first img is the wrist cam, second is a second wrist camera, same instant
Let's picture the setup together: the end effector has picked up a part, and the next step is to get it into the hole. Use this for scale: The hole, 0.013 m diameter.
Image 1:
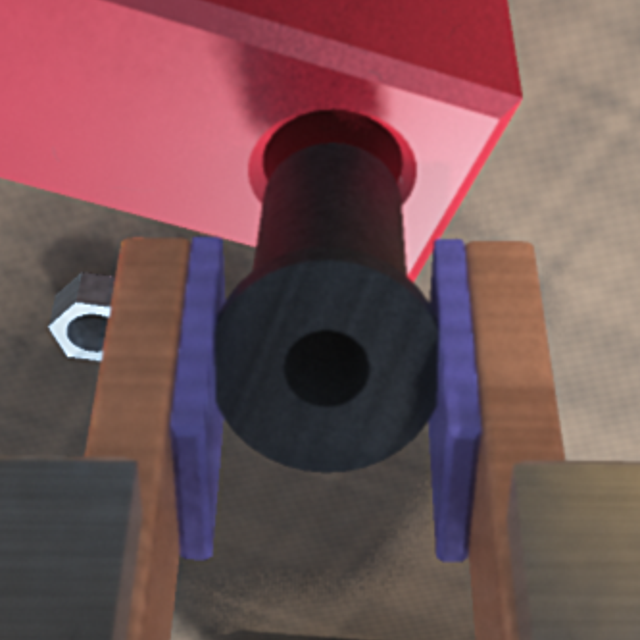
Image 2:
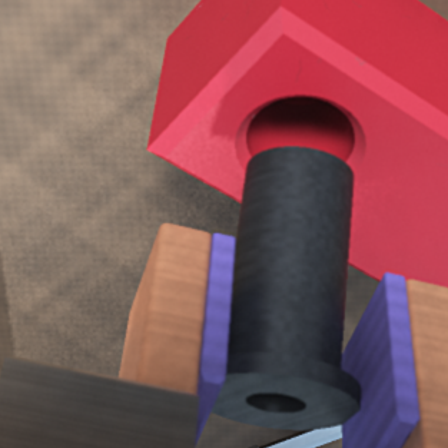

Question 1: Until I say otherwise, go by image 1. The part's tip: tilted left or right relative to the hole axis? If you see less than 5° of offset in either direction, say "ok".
ok

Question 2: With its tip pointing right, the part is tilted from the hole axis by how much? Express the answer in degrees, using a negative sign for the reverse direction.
1

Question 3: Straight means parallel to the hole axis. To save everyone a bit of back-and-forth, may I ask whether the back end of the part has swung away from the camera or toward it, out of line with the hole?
Toward

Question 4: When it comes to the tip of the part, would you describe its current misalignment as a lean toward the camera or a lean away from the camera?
Away

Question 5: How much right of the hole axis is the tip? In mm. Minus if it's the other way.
0
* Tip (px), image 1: x=332, y=208
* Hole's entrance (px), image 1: x=332, y=172
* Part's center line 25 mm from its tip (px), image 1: x=326, y=361
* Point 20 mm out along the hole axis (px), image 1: x=330, y=348
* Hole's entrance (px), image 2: x=300, y=146
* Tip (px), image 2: x=300, y=174
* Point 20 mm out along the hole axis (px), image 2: x=300, y=274
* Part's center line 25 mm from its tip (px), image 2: x=276, y=394
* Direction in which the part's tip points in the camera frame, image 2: [0.09, -0.79, 0.61]
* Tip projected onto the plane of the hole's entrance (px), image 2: x=300, y=147
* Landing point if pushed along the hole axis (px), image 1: x=332, y=171

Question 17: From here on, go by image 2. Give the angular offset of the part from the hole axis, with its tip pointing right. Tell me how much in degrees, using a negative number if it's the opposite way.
5

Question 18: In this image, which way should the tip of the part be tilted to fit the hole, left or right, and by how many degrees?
Left, 5 degrees

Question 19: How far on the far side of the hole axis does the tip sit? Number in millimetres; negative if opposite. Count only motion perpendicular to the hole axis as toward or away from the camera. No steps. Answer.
0
